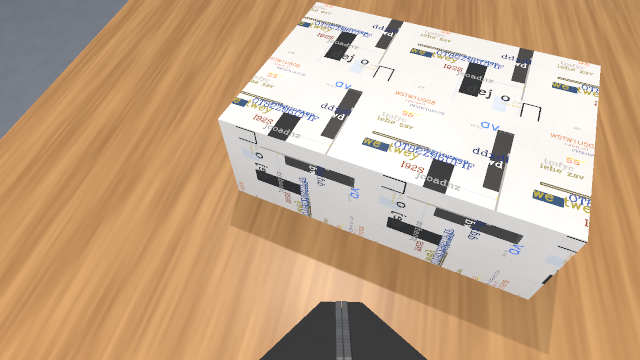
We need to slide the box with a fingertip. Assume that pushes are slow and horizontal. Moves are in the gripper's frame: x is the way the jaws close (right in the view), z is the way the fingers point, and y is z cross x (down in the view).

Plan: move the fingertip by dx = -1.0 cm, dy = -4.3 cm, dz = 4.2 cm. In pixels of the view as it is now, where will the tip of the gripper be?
[315, 170]

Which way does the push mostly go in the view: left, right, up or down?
up

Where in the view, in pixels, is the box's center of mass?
[409, 131]

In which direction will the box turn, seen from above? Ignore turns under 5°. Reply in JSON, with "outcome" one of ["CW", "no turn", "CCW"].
{"outcome": "CW"}
